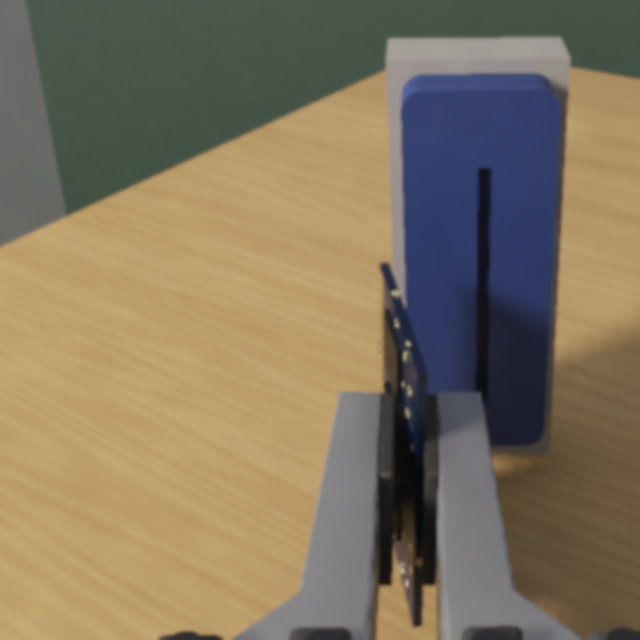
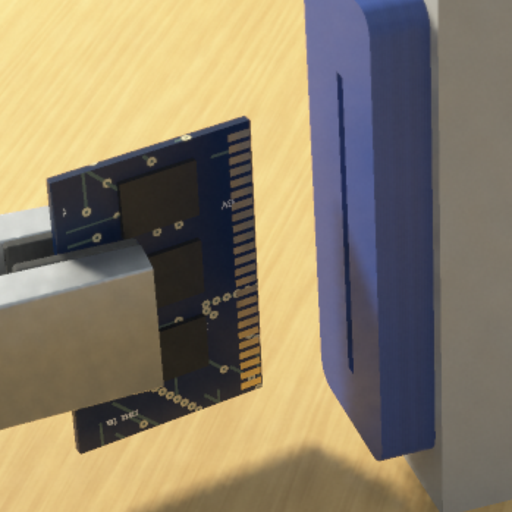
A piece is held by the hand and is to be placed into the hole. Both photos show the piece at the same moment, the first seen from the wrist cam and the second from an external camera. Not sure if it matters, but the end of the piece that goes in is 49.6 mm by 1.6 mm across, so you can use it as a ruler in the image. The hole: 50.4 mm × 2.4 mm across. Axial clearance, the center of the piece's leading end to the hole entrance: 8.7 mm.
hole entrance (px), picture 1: x=483, y=294
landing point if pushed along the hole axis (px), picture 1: x=385, y=354
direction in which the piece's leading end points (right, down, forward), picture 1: [-0.23, -0.42, 0.88]
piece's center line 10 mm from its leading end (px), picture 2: x=198, y=276
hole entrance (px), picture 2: x=345, y=229
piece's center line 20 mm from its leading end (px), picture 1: x=404, y=454
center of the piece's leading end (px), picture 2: x=254, y=256
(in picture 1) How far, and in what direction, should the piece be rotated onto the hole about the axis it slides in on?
2 degrees counterclockwise
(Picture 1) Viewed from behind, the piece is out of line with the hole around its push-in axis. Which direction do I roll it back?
Counterclockwise
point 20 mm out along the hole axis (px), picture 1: x=489, y=357
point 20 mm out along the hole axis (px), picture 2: x=214, y=258
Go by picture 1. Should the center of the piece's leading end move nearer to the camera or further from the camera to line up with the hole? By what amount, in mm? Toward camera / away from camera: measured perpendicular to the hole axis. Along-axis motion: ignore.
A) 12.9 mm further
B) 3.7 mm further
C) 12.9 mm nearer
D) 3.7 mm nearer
C
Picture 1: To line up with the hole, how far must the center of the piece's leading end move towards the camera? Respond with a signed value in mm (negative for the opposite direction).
+12.9
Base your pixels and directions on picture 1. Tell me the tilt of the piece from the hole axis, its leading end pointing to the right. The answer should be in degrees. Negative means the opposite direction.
-11
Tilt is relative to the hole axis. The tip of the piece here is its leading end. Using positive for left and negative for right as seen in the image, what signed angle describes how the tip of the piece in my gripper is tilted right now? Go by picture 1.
11°
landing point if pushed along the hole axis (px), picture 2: x=307, y=244
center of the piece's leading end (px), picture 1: x=384, y=382
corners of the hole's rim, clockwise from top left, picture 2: x=336, y=70, x=342, y=77, x=353, y=375, x=348, y=366
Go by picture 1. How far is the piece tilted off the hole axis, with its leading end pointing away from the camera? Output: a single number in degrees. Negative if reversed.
0
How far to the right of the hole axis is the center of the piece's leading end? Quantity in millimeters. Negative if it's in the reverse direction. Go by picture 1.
-18.3
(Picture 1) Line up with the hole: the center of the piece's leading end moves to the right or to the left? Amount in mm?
18.3 mm right
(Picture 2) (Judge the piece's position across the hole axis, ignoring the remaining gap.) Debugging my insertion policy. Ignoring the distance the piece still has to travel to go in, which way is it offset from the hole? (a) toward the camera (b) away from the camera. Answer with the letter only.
b
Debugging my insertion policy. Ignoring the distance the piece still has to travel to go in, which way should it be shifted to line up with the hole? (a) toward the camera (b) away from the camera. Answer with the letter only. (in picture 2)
a
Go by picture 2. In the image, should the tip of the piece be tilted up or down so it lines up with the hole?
down
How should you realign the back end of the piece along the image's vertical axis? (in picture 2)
Tilt it up
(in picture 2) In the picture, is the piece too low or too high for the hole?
It's too low in the picture.
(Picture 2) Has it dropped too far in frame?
Yes
